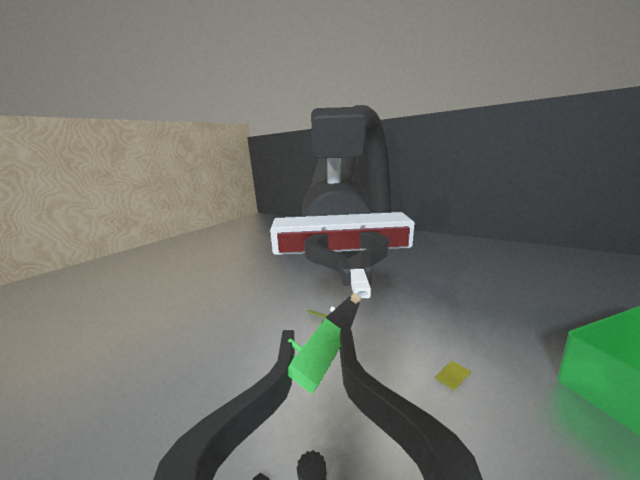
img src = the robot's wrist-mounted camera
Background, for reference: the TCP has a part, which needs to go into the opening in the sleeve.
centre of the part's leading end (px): (357, 296)
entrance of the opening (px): (362, 293)
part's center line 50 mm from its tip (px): (322, 347)
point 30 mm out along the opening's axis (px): (372, 327)
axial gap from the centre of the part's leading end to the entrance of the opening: 2.6 mm
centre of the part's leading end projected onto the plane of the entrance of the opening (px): (356, 293)
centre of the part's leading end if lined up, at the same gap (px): (363, 296)
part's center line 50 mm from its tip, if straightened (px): (374, 365)
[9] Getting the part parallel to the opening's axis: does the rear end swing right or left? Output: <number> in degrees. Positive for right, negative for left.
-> 22
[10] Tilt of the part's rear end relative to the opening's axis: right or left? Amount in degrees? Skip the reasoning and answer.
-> left, 22°
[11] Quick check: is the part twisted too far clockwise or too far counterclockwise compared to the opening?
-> clockwise
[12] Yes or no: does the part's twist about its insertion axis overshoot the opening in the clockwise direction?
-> Yes
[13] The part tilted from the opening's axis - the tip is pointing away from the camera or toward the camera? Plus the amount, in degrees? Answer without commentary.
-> away, 13°
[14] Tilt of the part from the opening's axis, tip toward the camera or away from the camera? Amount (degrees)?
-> away, 13°
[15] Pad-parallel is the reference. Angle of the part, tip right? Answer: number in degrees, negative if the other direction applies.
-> 24
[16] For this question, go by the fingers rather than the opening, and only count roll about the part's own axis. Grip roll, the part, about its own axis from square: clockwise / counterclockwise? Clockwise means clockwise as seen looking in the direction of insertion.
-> clockwise
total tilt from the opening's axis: 25°
